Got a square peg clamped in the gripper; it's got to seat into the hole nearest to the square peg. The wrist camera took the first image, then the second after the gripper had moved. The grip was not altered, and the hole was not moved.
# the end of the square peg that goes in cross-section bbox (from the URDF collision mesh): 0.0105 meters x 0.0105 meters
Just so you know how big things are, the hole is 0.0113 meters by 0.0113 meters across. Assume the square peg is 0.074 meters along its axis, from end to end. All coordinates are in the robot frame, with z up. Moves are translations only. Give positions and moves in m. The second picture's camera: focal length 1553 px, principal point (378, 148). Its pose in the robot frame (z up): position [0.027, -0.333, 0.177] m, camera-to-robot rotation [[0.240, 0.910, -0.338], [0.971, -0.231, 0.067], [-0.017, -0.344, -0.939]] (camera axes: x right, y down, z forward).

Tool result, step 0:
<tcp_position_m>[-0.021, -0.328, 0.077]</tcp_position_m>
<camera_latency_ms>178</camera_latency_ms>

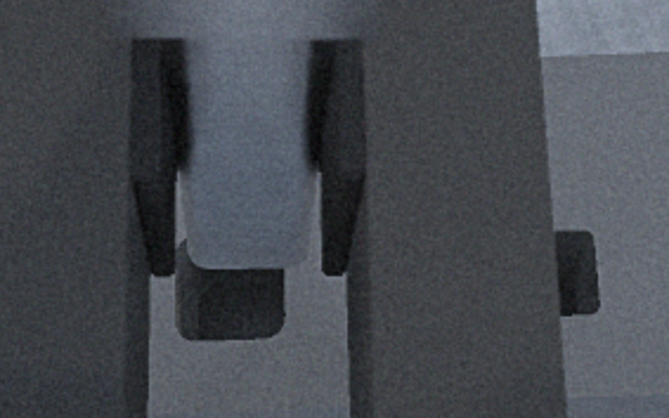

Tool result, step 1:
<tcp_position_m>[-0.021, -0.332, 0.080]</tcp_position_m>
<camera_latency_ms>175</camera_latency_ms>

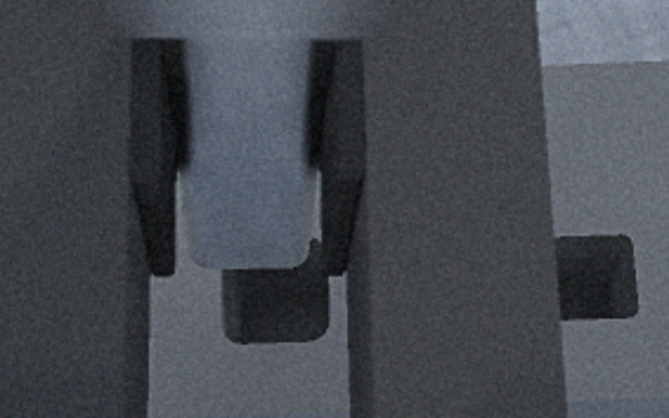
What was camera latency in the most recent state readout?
175 ms

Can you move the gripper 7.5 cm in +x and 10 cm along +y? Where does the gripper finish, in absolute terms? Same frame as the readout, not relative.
[0.054, -0.232, 0.080]
